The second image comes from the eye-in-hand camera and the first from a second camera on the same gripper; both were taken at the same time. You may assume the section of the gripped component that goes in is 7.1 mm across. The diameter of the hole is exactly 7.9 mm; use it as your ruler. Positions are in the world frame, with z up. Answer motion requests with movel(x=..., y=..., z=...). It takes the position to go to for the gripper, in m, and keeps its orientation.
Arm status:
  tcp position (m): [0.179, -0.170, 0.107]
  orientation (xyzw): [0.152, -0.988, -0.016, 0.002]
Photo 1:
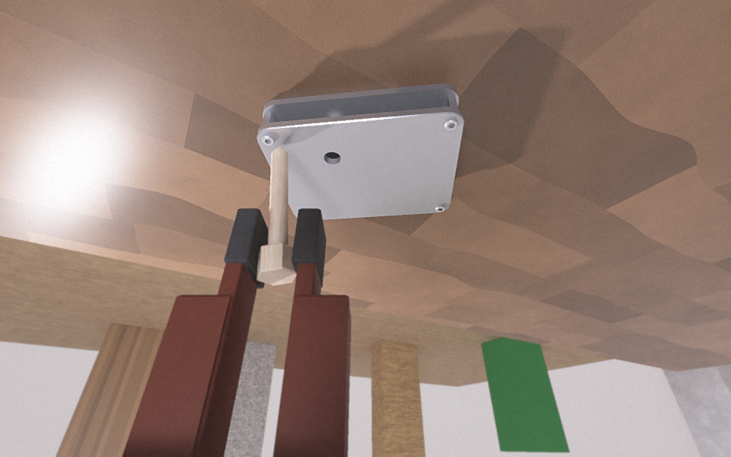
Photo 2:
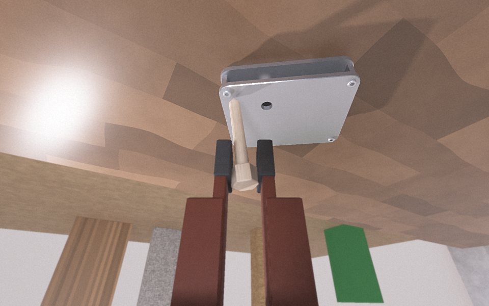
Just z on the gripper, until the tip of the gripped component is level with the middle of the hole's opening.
movel(x=0.179, y=-0.170, z=0.106)
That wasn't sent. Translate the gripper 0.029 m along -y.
movel(x=0.179, y=-0.199, z=0.107)
